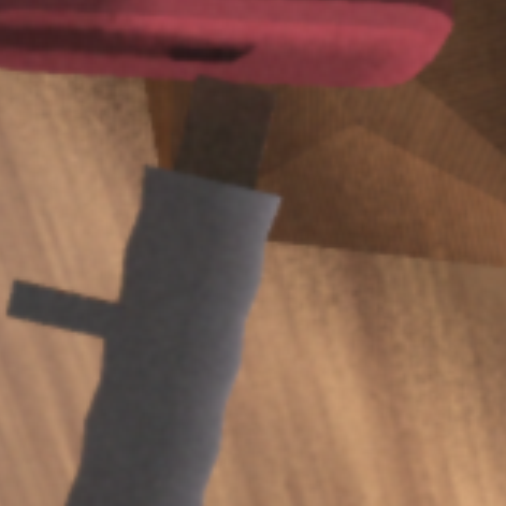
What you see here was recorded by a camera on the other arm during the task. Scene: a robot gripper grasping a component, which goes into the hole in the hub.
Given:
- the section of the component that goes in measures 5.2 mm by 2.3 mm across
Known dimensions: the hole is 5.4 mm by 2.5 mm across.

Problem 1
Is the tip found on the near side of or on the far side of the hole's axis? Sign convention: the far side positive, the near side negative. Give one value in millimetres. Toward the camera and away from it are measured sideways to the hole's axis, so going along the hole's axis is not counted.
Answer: -0.5

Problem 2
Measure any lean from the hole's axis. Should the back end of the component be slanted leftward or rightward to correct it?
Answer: It should be slanted rightward.

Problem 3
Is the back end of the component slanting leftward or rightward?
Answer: It slants leftward.

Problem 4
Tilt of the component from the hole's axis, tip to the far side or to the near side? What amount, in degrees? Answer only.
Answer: Near side, 16°

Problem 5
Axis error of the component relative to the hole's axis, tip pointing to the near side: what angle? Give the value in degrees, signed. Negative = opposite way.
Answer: 16
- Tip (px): (236,83)
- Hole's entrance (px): (203,55)
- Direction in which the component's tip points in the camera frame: [0.23, -0.97, -0.10]
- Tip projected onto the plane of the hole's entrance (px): (236,53)
